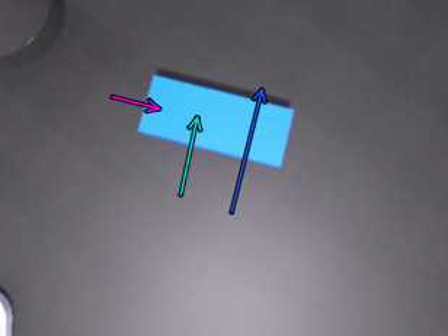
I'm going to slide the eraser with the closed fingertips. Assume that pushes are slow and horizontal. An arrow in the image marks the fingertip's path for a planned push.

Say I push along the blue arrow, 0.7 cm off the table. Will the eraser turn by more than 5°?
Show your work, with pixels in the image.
The push goes from (231, 212) to (262, 89).
In the image, it goes mostly up.
The center of mass is at (216, 122).
The push's line passes right of the center of mass.
Pushing up, right of the center of mass, turns it counterclockwise.
Answer: Yes
